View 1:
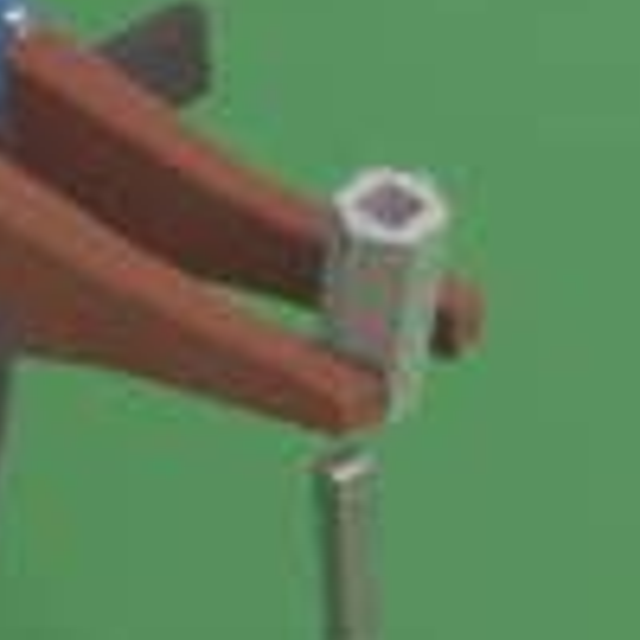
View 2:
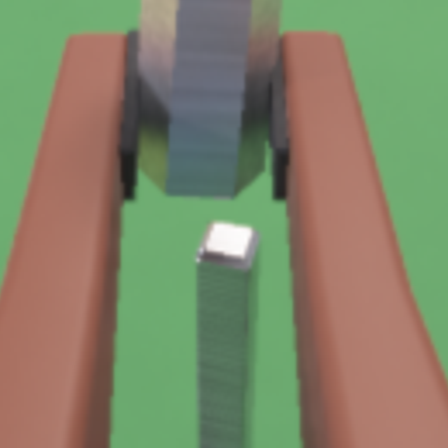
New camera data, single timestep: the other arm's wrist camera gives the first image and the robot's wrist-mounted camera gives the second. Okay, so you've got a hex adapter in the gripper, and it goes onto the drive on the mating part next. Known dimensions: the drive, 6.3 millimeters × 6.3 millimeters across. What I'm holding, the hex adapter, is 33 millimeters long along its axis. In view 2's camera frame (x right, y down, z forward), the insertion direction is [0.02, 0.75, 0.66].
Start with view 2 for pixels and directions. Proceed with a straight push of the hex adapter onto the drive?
Not yet. Tilt the hex adapter's back end 4° to the left and 13° nearer to the camera, pivoting on its leading end. Roll it 16° clockwise, as seen from its back end. Shift the hex adapter 3 mm to the right and 2 mm nearer to the camera. Then push it straight on.
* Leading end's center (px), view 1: (365, 393)
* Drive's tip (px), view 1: (342, 456)
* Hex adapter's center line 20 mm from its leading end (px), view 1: (380, 285)
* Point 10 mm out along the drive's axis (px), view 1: (339, 396)
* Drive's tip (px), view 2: (228, 239)
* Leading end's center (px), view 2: (198, 170)
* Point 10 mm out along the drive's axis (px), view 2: (229, 175)
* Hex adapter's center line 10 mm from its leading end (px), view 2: (205, 89)
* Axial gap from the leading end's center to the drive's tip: 9 mm
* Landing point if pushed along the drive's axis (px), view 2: (199, 228)
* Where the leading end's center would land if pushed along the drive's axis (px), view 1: (368, 448)
